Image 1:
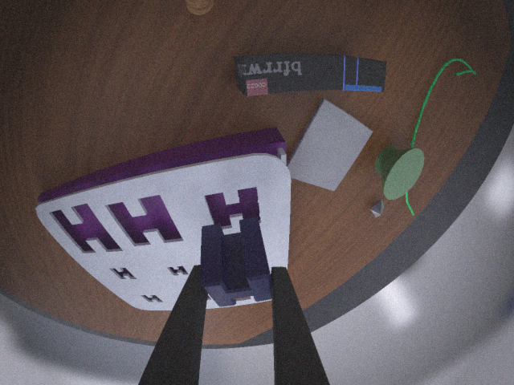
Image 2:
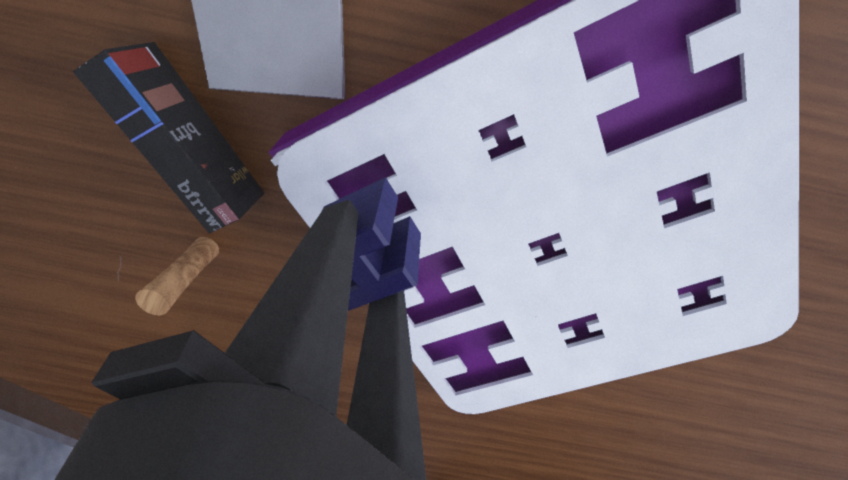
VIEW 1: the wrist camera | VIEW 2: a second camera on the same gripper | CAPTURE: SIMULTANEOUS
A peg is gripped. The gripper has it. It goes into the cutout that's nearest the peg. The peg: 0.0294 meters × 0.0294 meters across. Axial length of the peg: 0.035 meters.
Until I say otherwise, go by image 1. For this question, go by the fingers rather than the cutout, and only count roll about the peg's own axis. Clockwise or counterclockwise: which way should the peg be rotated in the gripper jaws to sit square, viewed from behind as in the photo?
Clockwise

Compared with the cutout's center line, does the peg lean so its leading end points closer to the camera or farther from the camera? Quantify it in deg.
0°

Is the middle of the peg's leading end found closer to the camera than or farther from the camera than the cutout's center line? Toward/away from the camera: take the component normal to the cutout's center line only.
Farther

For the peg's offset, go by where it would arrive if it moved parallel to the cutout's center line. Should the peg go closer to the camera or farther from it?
Closer

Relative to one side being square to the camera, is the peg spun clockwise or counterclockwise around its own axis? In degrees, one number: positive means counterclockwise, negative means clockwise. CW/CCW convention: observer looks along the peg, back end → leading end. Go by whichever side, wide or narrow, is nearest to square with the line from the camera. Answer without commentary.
7
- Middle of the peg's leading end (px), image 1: (234, 237)
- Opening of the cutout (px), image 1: (234, 210)
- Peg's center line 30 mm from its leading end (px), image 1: (239, 285)
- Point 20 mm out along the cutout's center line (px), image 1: (237, 235)
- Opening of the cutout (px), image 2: (371, 196)
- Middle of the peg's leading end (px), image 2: (373, 218)
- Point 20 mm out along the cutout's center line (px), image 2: (364, 219)
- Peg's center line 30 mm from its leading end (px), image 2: (362, 263)
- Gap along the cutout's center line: 1.9 cm
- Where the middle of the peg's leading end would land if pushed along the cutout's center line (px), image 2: (379, 196)
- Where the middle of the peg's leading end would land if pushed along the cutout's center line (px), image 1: (232, 214)
